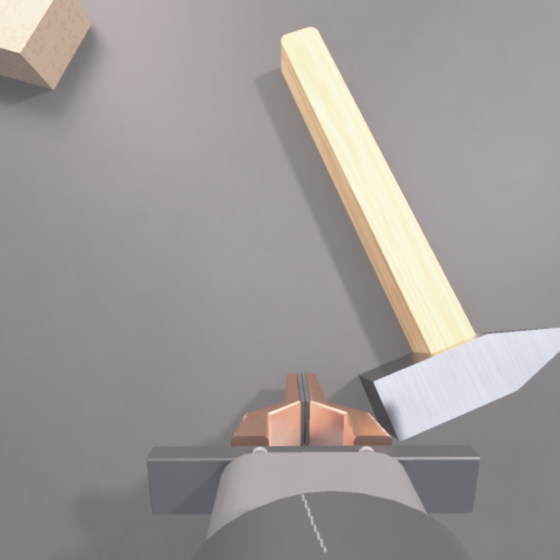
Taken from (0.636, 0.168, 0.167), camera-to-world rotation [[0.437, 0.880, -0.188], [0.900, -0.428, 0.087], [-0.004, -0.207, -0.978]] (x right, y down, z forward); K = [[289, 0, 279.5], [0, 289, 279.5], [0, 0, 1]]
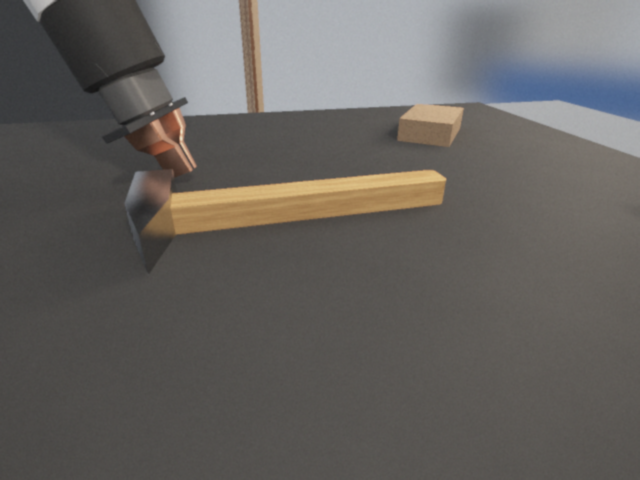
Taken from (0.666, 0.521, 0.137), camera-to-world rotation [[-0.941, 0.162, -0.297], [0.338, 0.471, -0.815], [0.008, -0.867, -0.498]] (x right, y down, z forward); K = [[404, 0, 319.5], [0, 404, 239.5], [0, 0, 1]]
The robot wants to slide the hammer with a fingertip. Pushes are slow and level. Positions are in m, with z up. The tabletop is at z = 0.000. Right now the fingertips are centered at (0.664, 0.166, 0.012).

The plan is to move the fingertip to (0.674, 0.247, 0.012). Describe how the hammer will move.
It slides along with almost no turn.

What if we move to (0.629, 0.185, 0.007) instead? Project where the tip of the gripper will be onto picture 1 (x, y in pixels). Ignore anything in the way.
(302, 315)

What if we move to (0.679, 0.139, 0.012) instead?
(265, 448)
